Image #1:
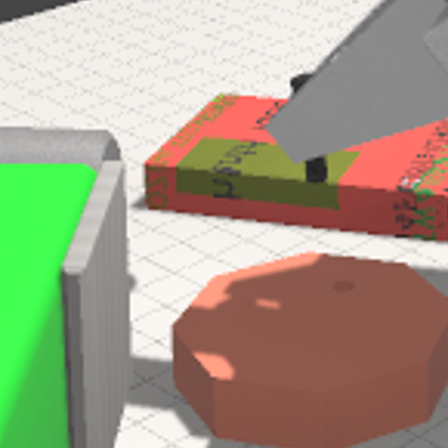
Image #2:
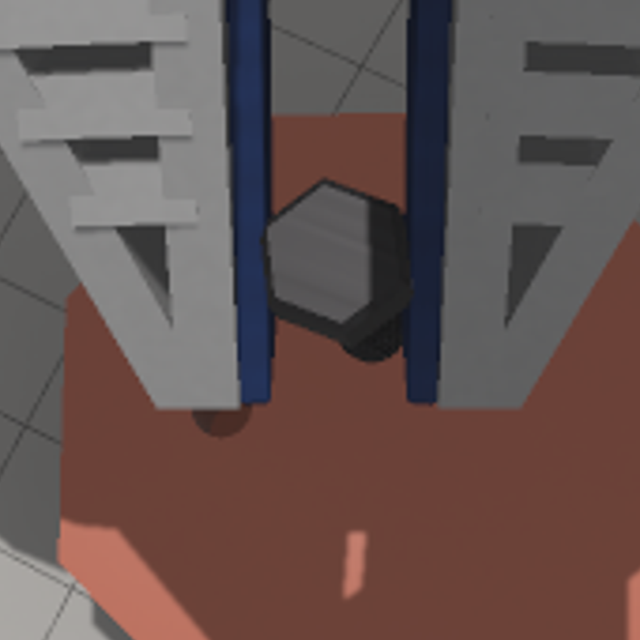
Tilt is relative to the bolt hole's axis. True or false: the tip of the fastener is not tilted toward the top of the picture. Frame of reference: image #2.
False
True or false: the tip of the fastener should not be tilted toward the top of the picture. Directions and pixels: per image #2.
True
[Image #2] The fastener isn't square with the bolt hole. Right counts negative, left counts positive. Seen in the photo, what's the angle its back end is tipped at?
3°
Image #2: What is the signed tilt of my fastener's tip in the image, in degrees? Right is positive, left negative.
3°
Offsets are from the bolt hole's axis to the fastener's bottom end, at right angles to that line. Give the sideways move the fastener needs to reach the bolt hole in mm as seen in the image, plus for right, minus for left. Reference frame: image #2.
-12 mm
